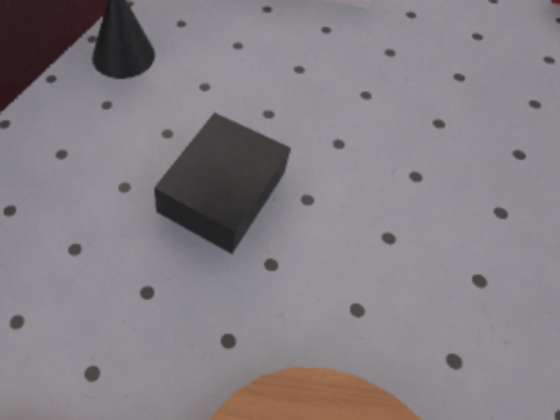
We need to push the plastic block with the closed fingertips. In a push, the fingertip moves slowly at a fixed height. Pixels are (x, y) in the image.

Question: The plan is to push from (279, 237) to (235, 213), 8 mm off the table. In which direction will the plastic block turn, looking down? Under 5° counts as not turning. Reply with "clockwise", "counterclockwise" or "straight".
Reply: clockwise
